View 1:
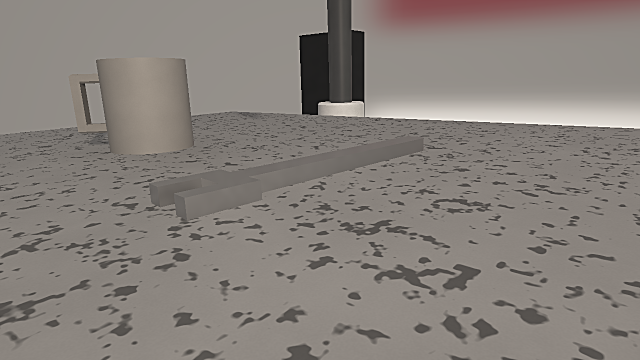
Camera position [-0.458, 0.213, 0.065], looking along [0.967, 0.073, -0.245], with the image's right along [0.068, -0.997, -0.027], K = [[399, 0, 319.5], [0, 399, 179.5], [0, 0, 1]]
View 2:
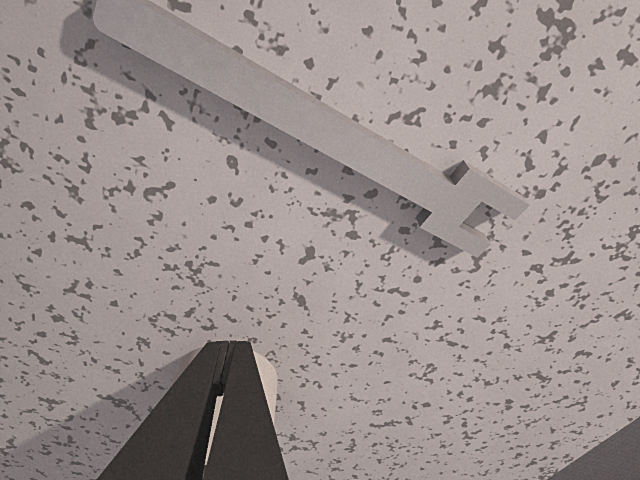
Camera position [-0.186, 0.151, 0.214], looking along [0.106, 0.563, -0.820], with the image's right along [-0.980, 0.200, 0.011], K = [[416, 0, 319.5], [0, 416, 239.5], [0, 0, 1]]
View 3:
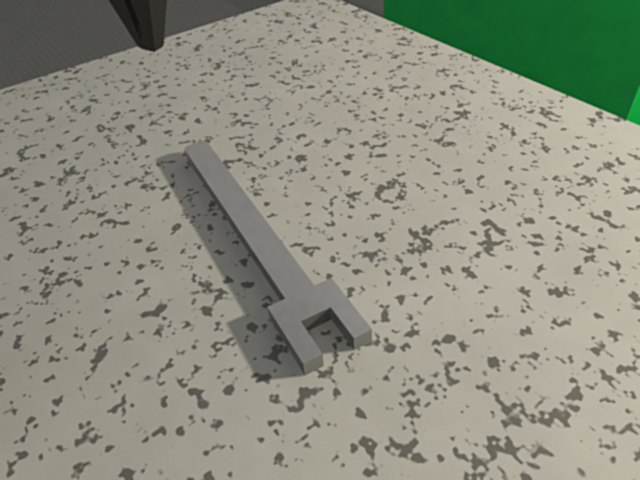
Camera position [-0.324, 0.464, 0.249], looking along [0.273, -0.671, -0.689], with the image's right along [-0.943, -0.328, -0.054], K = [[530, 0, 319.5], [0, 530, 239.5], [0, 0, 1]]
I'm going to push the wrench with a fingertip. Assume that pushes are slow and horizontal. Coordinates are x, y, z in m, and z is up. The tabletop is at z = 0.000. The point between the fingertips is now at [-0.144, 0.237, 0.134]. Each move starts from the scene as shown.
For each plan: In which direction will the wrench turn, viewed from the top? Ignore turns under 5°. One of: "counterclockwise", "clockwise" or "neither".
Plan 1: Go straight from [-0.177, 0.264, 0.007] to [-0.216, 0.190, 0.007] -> counterclockwise
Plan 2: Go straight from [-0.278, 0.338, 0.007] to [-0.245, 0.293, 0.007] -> neither
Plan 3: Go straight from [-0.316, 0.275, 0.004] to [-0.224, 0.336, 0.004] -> clockwise
